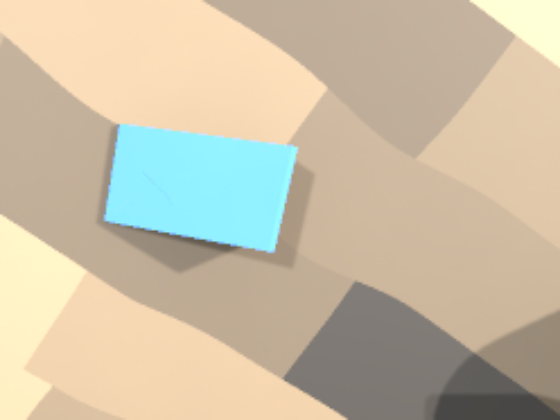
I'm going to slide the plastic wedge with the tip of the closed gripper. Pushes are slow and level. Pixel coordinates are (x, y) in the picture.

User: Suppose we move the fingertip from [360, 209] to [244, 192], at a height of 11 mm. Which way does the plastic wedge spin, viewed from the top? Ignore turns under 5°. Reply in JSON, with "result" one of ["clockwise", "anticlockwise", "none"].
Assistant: {"result": "none"}
